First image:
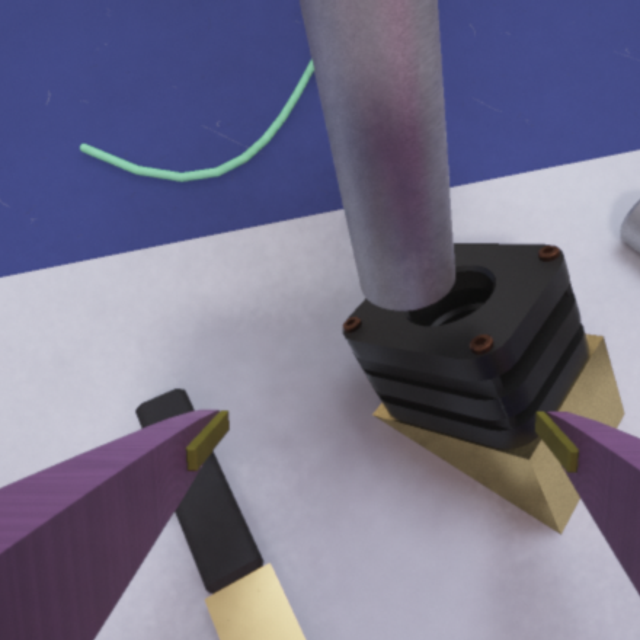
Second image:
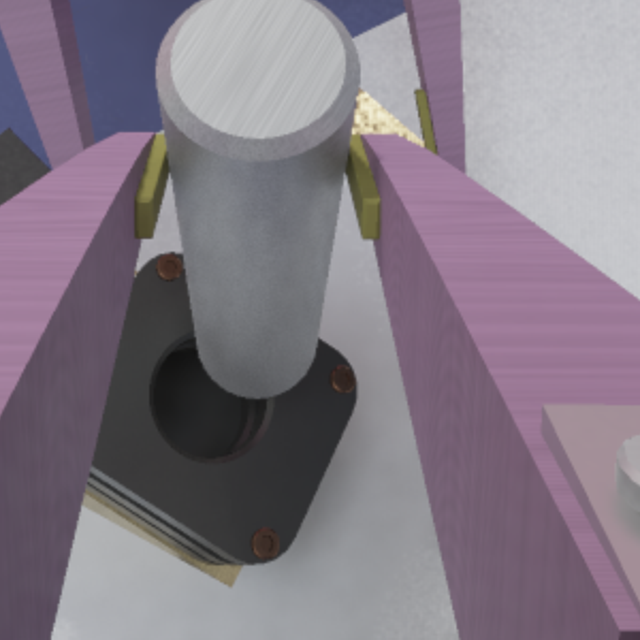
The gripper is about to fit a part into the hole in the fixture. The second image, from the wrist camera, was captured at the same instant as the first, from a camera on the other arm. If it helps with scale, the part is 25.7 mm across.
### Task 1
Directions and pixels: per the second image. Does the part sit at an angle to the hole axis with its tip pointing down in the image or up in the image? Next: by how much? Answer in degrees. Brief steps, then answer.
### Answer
Tip at [256, 339]
50 mm back along its center line: [257, 253]
If it were straight, that would be at [337, 285]
The difference has a component of 29.6 px up in the image
At about 5.7 px/mm, that's 29.6 / 5.7 = 5.2 mm
Its rear end leans asin(5.2 / 50) = 6° that way, so its tip points down in the image
Final answer: down, 6 deg

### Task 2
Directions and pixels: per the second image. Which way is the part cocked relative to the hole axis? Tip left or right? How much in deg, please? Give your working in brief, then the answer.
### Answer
Tip at [256, 339]
50 mm back along its center line: [257, 253]
If it were straight, that would be at [337, 285]
The difference has a component of 76.1 px left
At about 5.46 px/mm, that's 76.1 / 5.46 = 13.9 mm
Its rear end leans asin(13.9 / 50) = 16° that way, so its tip points right
Final answer: right, 16 deg

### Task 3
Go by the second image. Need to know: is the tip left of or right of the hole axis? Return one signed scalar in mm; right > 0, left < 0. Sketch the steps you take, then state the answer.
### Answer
Tip at [256, 339], hole at [212, 394]
Gap along the axis ≈ 12.9 mm
Pushed straight in, it lands at [240, 350]
Its miss has a component of 27.5 px right
Scale that way ≈ 4.36 px/mm
Offset = 27.5 / 4.36 = 6.3 mm
Final answer: +6.3

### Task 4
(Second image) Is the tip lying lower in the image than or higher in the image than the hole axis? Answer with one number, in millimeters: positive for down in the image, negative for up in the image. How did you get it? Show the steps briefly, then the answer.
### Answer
Tip at [256, 339], hole at [212, 394]
Gap along the axis ≈ 12.9 mm
Pushed straight in, it lands at [240, 350]
Its miss has a component of 45.6 px up in the image
Scale that way ≈ 4.68 px/mm
Offset = 45.6 / 4.68 = 9.7 mm
Final answer: -9.7
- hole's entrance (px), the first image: [448, 294]
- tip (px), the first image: [408, 283]
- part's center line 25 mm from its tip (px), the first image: [397, 204]
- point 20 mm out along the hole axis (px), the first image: [424, 236]
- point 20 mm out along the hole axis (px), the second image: [236, 380]
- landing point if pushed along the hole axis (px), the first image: [425, 319]

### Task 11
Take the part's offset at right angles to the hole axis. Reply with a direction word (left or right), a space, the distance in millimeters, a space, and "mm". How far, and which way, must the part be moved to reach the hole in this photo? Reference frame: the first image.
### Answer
right 9.1 mm

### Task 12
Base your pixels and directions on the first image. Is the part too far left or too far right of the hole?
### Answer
left
